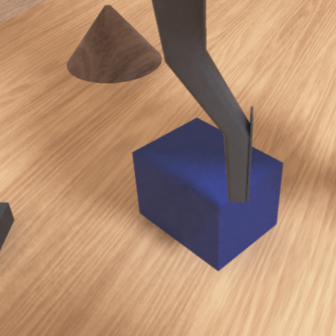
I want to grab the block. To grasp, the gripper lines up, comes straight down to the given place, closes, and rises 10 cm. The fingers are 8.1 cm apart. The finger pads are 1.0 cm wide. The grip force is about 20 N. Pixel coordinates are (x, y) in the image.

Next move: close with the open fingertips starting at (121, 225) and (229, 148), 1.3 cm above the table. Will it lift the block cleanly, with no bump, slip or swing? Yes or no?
Yes
